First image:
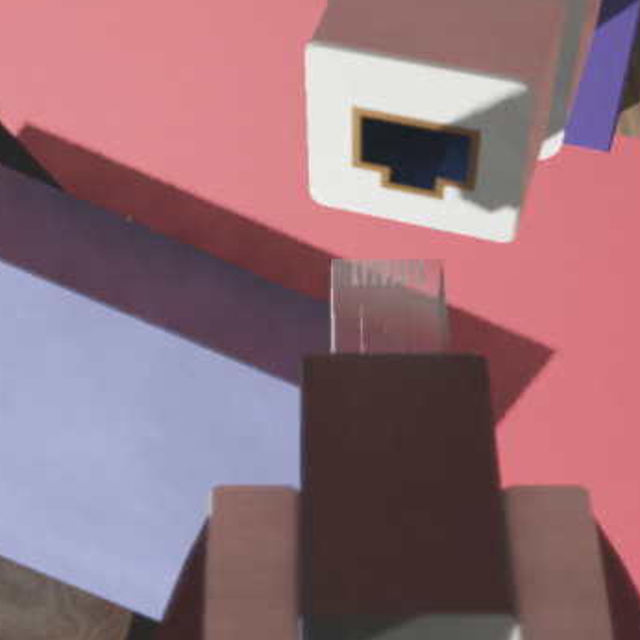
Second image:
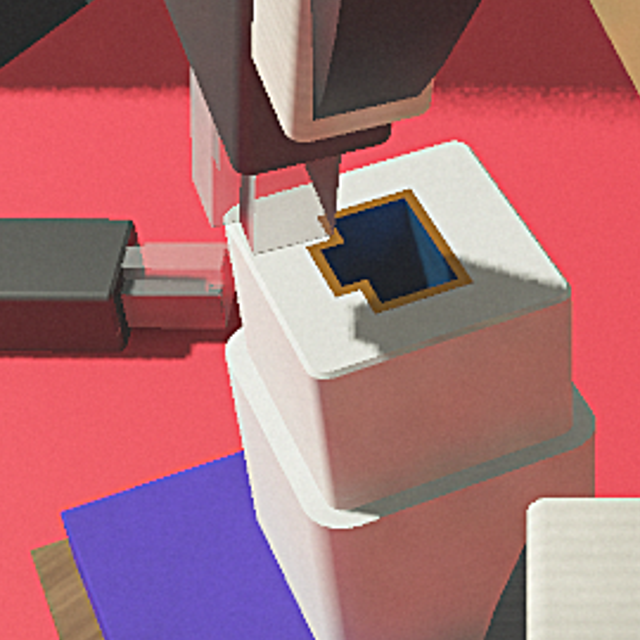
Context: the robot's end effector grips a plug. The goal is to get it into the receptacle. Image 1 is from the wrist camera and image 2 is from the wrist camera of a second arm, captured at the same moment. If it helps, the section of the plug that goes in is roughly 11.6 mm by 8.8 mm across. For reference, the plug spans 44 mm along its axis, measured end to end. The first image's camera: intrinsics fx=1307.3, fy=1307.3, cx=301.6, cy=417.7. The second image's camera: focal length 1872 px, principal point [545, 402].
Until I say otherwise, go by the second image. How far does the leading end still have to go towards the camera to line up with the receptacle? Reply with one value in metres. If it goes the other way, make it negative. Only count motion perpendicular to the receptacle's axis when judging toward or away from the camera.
-0.003
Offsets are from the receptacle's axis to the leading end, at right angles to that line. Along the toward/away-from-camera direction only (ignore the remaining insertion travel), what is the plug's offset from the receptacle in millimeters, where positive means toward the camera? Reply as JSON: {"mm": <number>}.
{"mm": 3}
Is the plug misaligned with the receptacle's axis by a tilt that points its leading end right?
No
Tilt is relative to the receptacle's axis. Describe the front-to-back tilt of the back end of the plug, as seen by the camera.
Leaning toward the camera
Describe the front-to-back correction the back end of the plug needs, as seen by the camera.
Leaning away from the camera
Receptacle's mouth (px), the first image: [414, 149]
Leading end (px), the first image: [385, 278]
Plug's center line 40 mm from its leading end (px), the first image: [403, 607]
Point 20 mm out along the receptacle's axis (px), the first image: [361, 288]
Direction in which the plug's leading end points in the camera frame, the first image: [0.00, -0.80, 0.61]
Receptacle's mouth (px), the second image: [393, 249]
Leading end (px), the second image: [269, 188]
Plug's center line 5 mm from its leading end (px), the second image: [271, 150]
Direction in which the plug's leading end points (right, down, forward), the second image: [-0.15, 0.49, 0.86]
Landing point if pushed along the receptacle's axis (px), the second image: [283, 282]
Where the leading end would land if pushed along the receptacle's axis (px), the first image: [409, 213]
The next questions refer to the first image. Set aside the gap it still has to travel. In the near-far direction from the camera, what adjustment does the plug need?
Move it nearer the camera.
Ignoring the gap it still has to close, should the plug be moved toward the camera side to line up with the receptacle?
Yes
